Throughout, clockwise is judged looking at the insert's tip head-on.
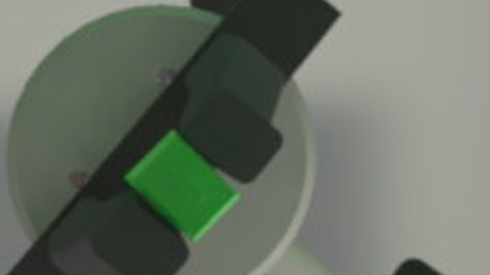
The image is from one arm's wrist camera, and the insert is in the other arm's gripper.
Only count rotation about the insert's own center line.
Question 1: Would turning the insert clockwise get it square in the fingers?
no
